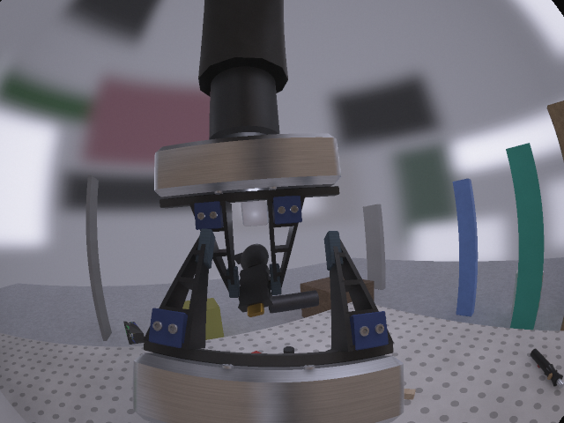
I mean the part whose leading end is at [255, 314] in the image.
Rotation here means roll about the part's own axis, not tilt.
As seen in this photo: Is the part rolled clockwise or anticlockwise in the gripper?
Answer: anticlockwise
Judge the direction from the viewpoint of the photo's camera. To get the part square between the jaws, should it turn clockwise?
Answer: yes
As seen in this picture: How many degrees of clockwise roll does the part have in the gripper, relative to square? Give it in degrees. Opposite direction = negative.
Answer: -18
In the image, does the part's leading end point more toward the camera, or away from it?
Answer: toward
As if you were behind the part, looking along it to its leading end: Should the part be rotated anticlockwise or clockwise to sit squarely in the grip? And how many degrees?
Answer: anticlockwise, 18°
